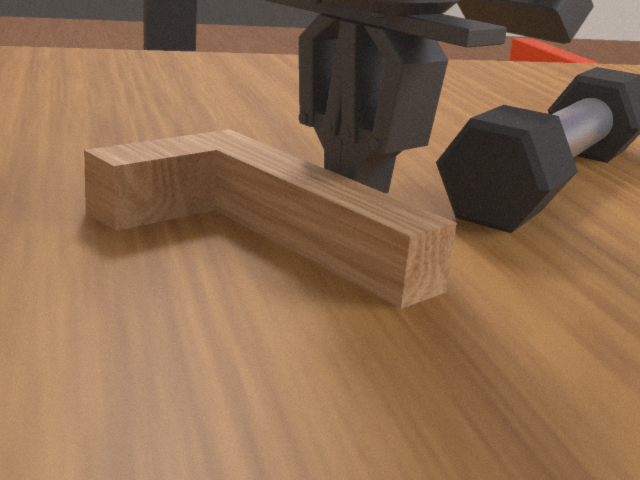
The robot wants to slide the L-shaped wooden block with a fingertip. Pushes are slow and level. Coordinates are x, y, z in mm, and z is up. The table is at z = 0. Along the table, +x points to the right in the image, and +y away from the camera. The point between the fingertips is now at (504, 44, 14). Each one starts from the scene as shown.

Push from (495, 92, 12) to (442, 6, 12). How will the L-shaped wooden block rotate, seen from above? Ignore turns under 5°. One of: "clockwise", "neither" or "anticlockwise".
anticlockwise

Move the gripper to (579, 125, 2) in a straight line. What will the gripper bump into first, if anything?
The dumbbell

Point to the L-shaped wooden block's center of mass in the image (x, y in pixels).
(262, 199)

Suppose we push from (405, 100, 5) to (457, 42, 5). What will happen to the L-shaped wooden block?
It slides along with almost no turn.

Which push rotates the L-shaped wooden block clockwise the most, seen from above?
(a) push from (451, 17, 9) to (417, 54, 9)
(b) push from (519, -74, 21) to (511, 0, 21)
(a)

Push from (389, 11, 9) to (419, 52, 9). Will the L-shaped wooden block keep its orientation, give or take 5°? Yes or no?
No

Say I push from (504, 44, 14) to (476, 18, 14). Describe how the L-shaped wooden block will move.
It slides, and turns clockwise by about 10° (seen from above).

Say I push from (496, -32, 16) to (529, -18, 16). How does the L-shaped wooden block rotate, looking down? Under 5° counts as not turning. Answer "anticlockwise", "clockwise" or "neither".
anticlockwise

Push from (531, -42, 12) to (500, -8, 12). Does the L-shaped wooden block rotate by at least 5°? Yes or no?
No

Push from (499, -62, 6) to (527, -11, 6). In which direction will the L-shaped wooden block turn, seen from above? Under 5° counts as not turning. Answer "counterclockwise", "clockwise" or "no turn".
counterclockwise
